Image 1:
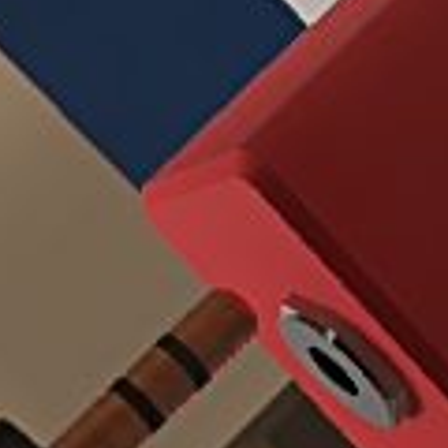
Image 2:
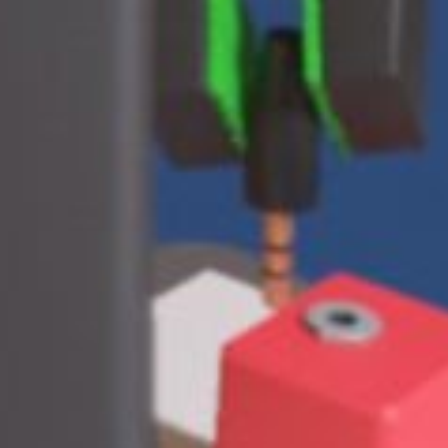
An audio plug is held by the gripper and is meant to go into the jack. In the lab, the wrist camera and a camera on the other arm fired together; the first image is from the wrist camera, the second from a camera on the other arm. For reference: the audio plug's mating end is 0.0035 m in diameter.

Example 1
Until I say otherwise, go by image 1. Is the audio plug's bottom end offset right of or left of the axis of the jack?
Left

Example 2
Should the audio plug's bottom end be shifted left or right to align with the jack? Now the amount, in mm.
Right, 6 mm

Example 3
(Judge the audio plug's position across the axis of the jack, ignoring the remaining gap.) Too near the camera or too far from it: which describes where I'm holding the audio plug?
Too near the camera.

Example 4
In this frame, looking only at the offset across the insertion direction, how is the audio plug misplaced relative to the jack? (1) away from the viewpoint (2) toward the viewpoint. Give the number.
2

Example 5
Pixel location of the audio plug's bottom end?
(241, 304)

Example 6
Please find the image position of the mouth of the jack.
(333, 370)

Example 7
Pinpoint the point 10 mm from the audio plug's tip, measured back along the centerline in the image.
(112, 429)

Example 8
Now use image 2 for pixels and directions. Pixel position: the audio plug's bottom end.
(275, 305)

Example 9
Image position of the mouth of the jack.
(342, 319)

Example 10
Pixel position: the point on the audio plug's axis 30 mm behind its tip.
(286, 74)

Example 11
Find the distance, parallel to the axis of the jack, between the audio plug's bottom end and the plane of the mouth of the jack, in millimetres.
3 mm

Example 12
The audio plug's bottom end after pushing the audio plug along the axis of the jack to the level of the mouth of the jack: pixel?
(273, 325)

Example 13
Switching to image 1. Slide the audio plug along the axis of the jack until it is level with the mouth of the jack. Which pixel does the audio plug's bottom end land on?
(275, 271)
